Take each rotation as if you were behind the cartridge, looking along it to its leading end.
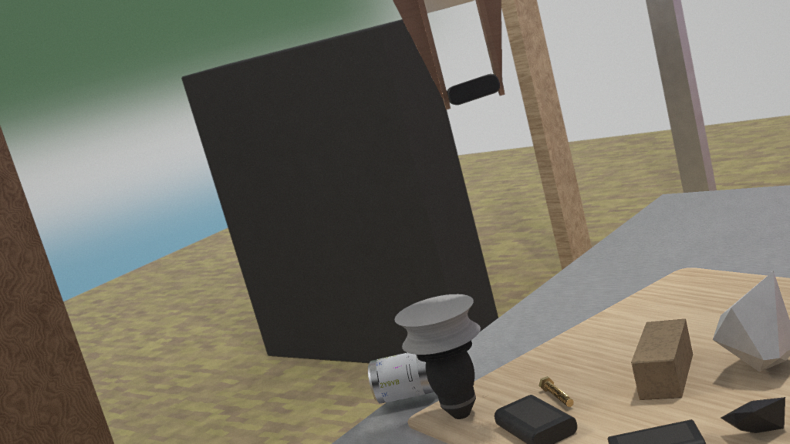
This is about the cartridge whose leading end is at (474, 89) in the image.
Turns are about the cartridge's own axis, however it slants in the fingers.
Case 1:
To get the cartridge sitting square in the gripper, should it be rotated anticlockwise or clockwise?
anticlockwise
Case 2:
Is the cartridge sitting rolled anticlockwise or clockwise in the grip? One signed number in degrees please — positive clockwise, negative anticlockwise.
4
